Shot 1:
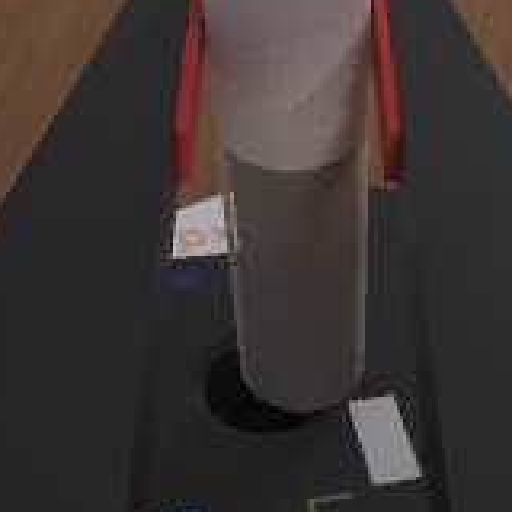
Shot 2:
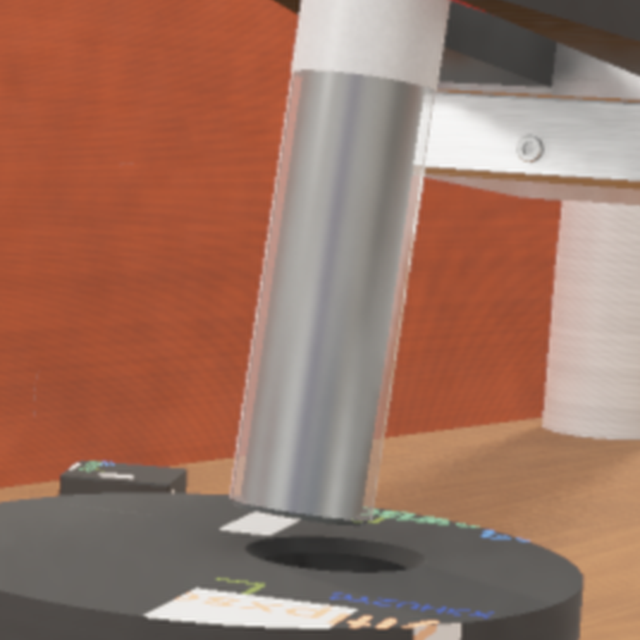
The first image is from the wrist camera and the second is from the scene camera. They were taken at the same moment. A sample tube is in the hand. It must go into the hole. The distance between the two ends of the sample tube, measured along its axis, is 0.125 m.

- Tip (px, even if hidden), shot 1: (302, 364)
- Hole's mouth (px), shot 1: (265, 380)
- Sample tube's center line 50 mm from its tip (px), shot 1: (294, 174)
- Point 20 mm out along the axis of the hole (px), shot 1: (264, 304)
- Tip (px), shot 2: (299, 515)
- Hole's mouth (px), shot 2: (335, 553)
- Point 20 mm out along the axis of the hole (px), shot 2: (344, 413)
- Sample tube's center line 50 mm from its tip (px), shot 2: (351, 166)
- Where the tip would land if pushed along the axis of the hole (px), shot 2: (297, 547)
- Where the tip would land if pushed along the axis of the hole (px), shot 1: (302, 381)

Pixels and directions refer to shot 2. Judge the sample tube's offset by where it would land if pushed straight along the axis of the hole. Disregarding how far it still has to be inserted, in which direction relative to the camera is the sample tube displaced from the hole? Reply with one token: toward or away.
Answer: away

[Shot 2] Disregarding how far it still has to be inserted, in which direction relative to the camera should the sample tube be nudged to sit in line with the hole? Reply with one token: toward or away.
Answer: toward

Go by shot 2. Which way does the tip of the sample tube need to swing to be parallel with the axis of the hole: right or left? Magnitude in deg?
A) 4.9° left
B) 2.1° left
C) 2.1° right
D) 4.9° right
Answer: D

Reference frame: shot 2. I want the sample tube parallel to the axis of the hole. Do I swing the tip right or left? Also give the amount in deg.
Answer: Right, 4.9°

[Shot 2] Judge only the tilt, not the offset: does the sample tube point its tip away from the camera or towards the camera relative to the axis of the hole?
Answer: Towards

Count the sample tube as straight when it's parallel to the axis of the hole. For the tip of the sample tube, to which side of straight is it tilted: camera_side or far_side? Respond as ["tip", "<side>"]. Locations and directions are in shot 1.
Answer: ["tip", "far_side"]

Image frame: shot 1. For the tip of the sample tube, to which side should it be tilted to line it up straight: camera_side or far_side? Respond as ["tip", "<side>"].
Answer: ["tip", "camera_side"]

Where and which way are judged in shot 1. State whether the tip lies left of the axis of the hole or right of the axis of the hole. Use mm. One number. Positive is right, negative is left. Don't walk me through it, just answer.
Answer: 6.2

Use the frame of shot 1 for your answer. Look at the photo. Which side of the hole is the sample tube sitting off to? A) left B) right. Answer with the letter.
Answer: B

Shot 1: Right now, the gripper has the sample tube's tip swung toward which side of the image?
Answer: Right
